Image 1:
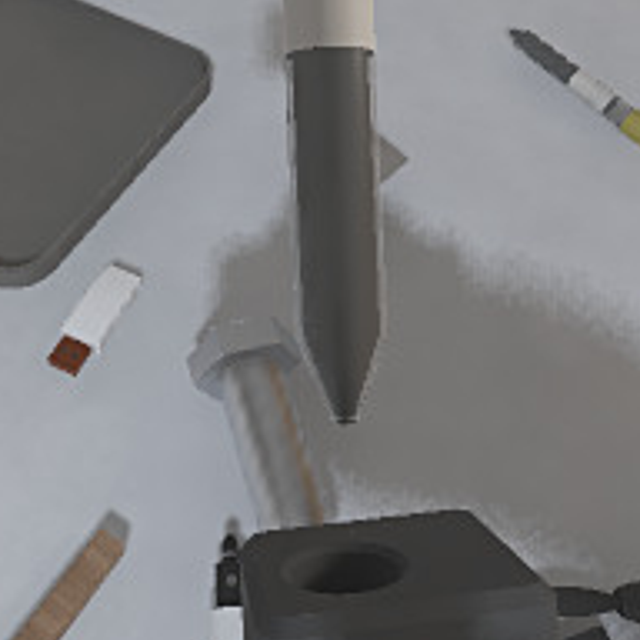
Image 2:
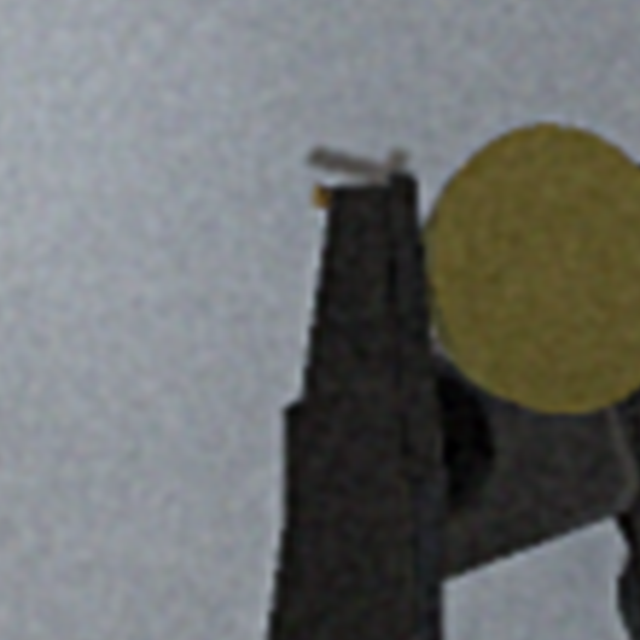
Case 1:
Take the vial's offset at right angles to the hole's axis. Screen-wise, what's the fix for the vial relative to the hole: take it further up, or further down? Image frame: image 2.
Take it further down on the screen.

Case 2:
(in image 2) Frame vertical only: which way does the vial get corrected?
Toward the bottom

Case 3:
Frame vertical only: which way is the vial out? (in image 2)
Toward the top
